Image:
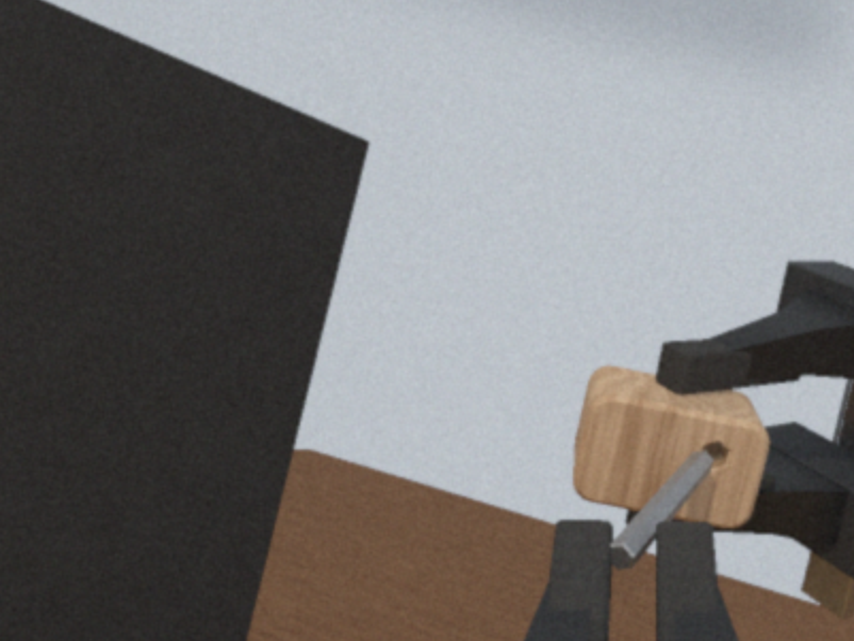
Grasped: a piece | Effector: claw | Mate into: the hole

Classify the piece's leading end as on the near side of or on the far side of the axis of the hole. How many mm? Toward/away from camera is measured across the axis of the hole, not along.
1.1 mm to the near side
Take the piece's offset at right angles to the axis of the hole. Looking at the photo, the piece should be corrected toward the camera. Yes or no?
No
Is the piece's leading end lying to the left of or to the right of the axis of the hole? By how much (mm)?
2.2 mm left
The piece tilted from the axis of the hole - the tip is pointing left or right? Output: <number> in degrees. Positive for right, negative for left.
25
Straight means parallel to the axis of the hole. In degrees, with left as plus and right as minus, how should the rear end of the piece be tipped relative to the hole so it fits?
-25°
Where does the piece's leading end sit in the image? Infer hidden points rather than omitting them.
(702, 460)
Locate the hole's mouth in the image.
(715, 456)
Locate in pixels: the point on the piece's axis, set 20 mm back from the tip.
(654, 517)
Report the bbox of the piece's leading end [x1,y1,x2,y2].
[691, 449, 713, 472]
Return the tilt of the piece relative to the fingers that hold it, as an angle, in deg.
26
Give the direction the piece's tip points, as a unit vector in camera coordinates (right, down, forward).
[0.40, -0.17, 0.90]
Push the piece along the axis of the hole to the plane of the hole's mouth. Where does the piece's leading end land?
(700, 453)
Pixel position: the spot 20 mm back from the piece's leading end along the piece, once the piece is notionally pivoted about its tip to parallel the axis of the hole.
(719, 519)
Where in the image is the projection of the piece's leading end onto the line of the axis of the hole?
(717, 463)
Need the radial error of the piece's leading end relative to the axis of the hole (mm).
2.5
